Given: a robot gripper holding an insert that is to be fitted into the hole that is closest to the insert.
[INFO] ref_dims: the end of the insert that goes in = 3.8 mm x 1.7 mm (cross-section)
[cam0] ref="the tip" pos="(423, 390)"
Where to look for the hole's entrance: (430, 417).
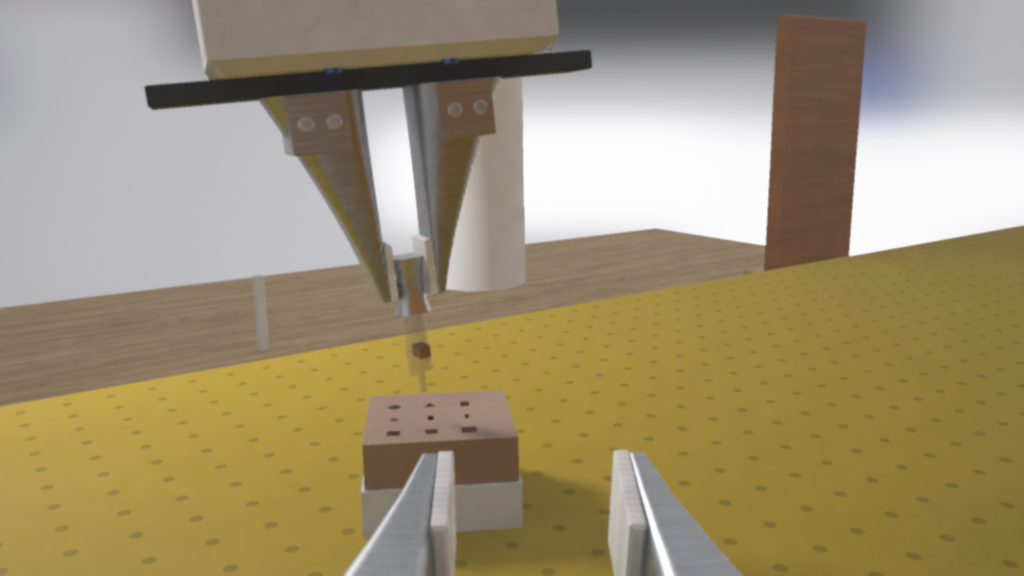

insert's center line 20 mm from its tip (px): (415, 332)
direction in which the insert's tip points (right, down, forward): [0.10, 0.97, 0.20]
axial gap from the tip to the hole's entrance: 9.8 mm
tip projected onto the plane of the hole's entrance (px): (424, 419)

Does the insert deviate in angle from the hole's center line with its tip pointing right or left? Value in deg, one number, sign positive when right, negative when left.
5

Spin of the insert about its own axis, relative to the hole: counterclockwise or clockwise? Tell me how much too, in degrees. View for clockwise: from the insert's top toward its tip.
Hard to tell from this view: probably between 1° counterclockwise and 42° counterclockwise. A closer look or another angle would help.

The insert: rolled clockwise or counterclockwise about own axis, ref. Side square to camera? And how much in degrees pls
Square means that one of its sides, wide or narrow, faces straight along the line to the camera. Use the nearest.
Hard to tell from this view: somewhere between 15° clockwise and 26° counterclockwise. I'd look again from closer, or from another side.

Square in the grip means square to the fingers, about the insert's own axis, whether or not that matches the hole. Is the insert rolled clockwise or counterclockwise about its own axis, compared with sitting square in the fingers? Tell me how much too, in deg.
Can't tell exactly from this view: probably between 9° clockwise and 32° counterclockwise. A closer look or another angle would help.

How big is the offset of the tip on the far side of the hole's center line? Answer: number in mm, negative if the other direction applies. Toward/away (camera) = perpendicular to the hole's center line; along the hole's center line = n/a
-0.8
